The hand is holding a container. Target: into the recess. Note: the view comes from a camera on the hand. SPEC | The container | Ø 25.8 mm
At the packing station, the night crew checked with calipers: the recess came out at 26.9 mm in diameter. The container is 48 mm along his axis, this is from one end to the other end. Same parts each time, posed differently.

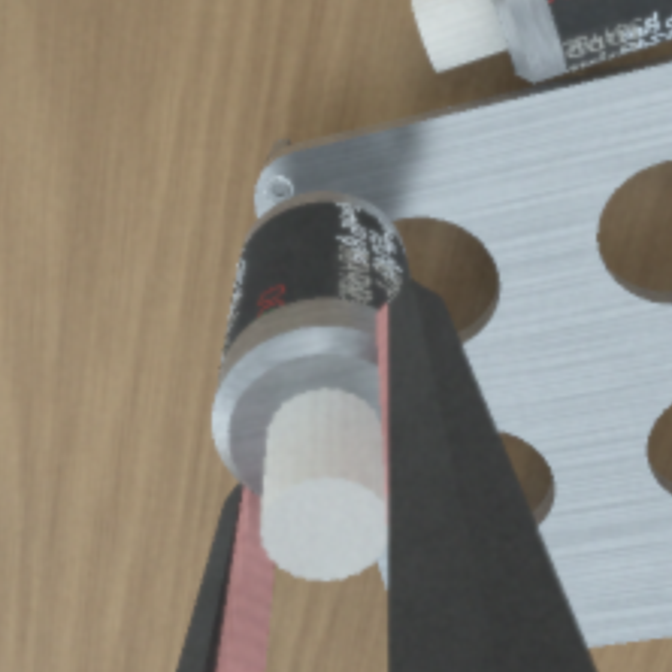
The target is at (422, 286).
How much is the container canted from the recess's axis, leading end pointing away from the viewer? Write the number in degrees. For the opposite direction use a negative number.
0.0

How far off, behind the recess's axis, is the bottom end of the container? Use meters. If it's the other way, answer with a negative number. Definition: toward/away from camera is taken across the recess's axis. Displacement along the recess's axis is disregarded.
-0.011
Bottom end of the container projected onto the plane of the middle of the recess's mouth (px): (331, 221)

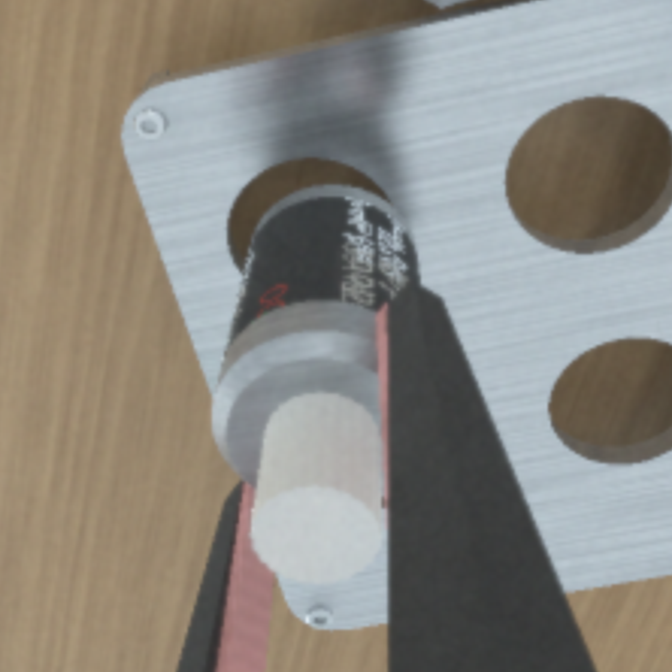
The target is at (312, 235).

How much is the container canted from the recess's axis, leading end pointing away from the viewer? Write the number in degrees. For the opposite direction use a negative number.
-0.2

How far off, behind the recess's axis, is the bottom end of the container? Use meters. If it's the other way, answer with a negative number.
0.002
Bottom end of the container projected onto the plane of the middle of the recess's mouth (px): (334, 249)

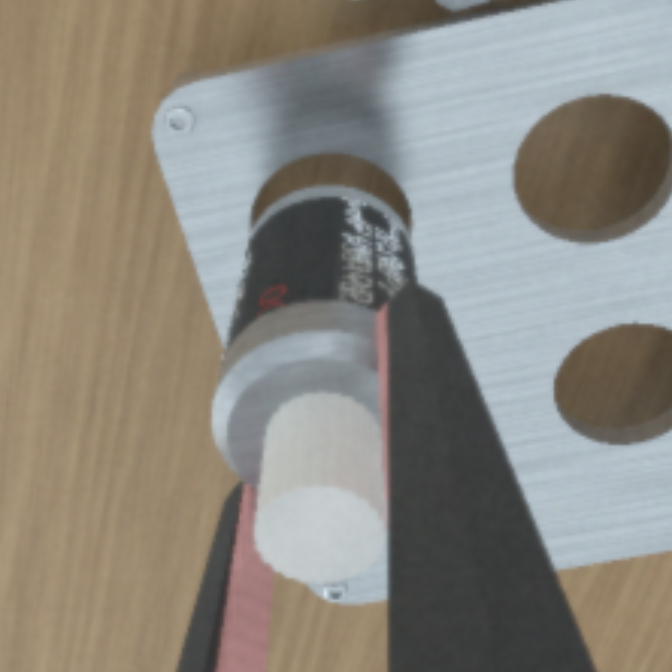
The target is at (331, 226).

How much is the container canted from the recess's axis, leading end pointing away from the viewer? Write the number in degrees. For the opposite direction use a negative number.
0.0

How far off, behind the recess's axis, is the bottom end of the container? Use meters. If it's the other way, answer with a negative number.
0.000
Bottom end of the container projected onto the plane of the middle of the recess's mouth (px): (331, 226)

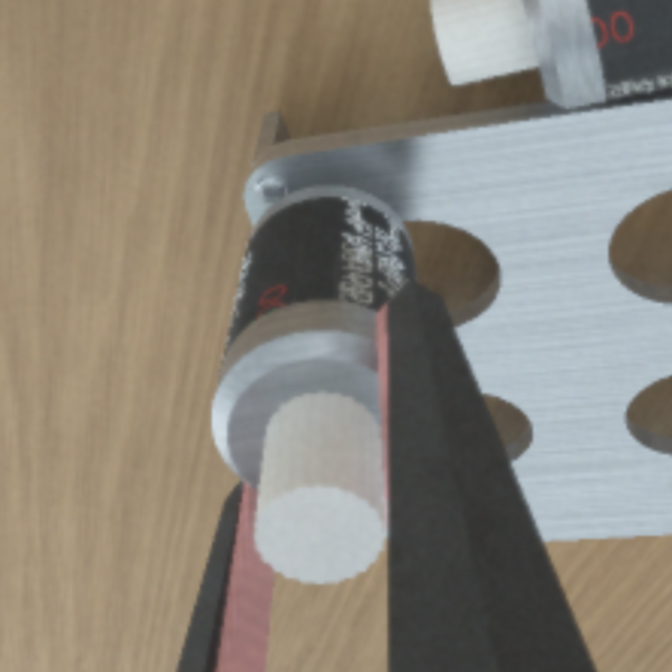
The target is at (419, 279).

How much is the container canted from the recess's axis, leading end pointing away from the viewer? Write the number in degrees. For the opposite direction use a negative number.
13.2

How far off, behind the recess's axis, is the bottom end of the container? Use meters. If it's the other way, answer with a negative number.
-0.010
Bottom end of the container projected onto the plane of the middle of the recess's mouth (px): (332, 231)

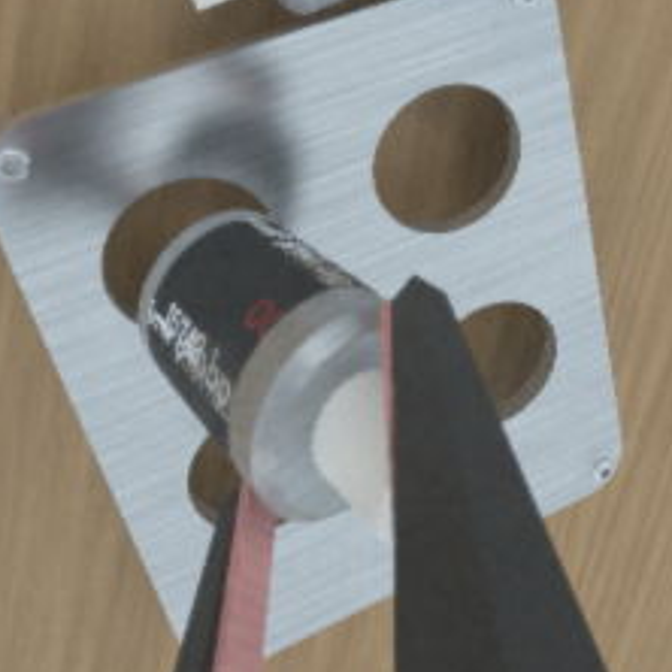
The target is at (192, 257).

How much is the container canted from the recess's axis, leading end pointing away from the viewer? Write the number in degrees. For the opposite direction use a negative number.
0.2

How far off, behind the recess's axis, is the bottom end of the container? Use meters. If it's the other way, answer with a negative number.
0.003
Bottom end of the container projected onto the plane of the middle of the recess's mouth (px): (211, 269)

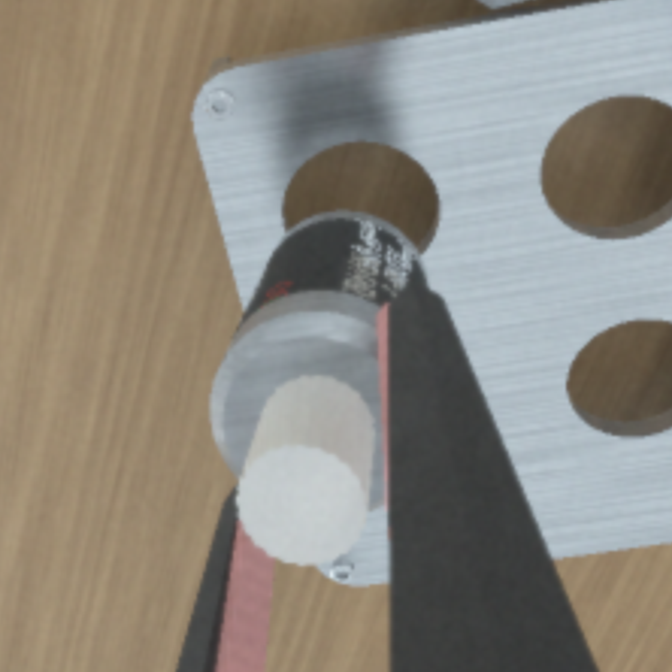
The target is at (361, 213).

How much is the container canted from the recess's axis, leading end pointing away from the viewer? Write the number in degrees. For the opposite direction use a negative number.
10.8

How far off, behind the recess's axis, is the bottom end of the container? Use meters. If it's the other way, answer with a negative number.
0.006
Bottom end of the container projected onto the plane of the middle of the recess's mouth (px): (347, 242)
